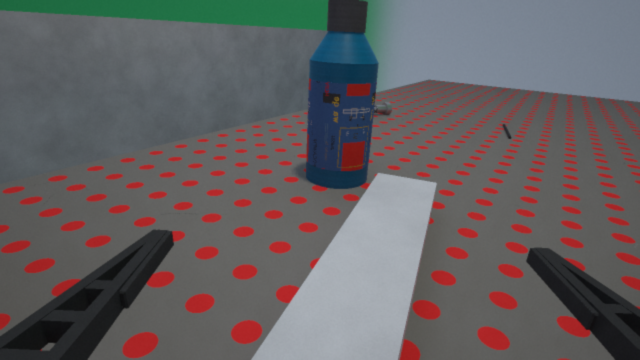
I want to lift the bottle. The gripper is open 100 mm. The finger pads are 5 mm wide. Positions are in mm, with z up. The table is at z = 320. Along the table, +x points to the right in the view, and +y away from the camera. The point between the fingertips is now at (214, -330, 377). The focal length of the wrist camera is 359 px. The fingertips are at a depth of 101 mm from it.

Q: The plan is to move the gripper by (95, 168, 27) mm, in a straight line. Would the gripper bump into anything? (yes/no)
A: no
